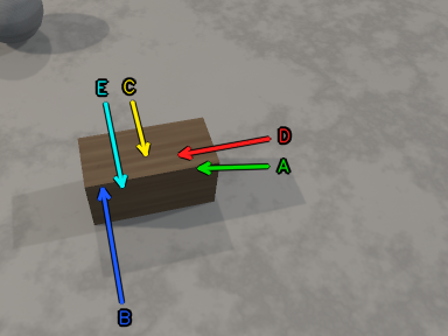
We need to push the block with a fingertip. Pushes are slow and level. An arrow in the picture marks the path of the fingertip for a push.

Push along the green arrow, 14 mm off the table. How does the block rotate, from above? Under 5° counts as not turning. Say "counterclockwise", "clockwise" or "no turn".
no turn
